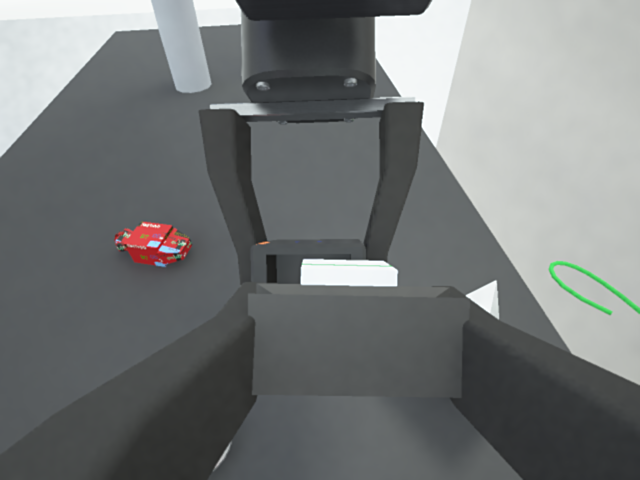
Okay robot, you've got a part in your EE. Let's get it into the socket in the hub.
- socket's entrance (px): [308, 296]
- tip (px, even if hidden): [341, 298]
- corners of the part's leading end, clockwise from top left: [305, 260], [380, 262], [377, 335], [303, 334]
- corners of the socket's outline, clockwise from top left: [266, 254], [351, 253], [352, 338], [267, 338]
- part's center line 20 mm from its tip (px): [346, 313]
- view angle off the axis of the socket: 13°
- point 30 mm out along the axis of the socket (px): [298, 317]
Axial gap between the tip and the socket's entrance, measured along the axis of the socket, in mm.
Can't tell exactly when looking along the axis: probably 0 to 5 mm. A side view would help.
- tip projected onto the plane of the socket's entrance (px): [342, 297]
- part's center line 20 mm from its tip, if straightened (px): [341, 312]
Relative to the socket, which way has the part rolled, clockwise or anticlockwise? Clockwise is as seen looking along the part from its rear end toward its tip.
clockwise
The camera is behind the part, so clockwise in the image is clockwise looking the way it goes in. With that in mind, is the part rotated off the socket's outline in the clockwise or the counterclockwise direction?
It's rotated off in the clockwise direction.
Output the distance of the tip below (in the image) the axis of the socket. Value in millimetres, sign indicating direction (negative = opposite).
0
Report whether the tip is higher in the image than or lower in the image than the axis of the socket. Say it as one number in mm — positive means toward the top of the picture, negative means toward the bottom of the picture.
0
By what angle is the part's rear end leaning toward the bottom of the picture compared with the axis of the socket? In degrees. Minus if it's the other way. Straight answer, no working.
1
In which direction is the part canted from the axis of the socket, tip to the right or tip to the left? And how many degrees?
5° left
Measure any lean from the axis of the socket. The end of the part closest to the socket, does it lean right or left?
It leans left.
